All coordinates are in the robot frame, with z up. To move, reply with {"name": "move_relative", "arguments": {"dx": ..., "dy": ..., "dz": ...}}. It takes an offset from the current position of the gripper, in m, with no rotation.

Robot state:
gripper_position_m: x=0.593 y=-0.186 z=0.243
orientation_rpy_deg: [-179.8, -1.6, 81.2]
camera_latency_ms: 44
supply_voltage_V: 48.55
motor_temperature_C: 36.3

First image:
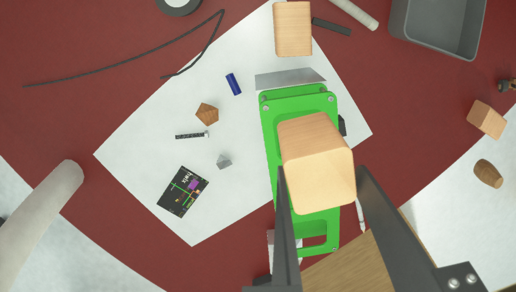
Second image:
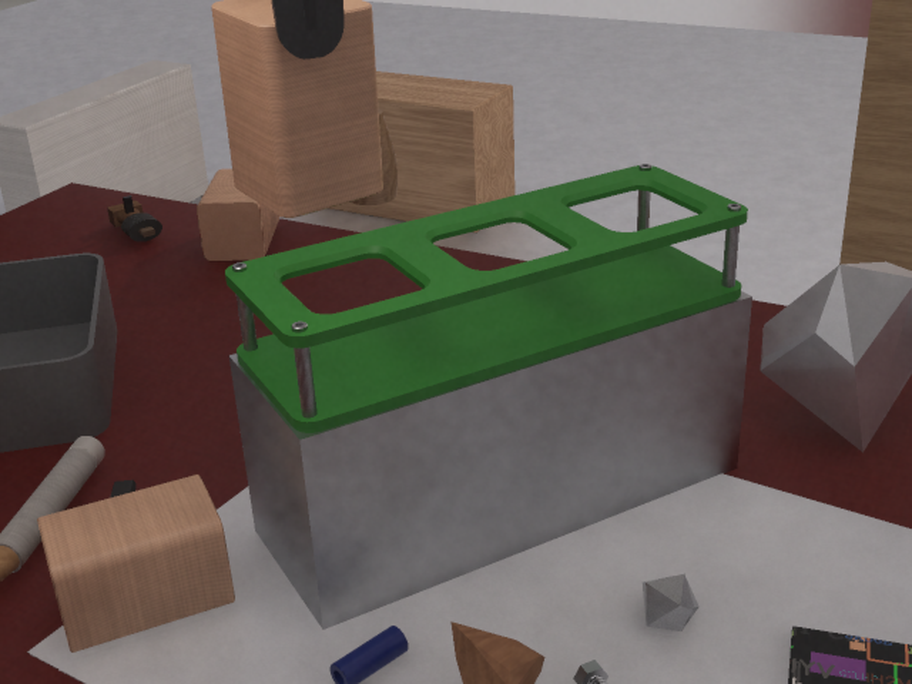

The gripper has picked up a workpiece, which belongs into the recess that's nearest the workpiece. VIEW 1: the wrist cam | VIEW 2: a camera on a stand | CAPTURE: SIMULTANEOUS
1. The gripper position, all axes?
x=0.593 y=-0.186 z=0.243

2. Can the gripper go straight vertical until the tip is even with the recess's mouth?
{"name": "move_relative", "arguments": {"dx": 0.000, "dy": 0.000, "dz": -0.035}}
